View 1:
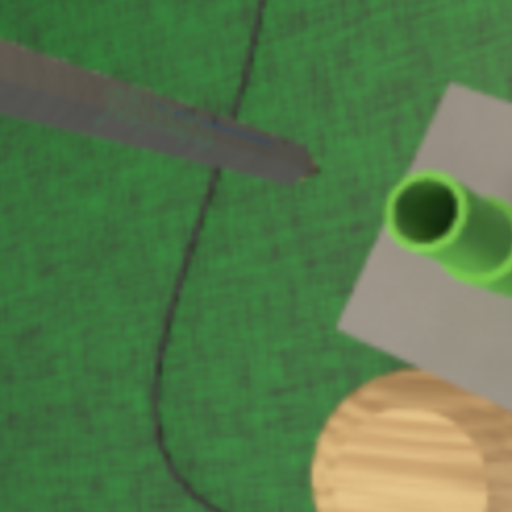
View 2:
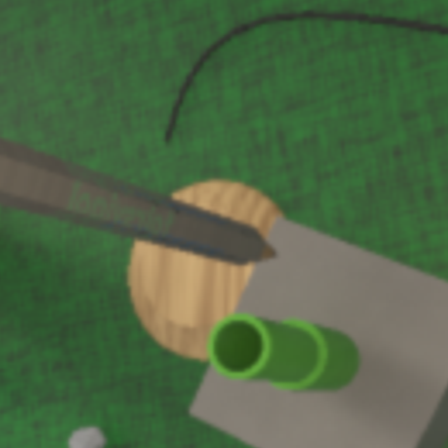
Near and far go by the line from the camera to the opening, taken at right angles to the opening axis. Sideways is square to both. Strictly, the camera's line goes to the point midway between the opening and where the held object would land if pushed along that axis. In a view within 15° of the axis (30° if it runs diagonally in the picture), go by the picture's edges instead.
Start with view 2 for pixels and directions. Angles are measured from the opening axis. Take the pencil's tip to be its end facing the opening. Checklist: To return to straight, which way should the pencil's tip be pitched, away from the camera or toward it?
The tip should be pitched 4° away from the camera.
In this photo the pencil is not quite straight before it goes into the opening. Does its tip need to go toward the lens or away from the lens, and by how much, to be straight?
Away from the lens, 4°
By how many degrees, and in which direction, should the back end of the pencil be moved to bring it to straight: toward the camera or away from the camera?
4°, toward the camera
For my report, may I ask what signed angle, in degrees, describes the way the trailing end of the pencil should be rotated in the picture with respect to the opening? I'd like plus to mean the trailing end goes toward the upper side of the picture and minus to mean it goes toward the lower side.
+2°
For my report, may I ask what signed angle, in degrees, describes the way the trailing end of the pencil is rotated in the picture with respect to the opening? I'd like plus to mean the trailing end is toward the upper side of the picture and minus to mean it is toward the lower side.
-2°
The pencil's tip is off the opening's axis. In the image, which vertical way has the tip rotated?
Up
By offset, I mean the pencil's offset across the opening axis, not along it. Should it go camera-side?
No.
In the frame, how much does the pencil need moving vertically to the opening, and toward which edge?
22 mm, toward the bottom edge
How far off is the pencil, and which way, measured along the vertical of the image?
22 mm toward the top
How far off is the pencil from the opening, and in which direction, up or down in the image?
22 mm up
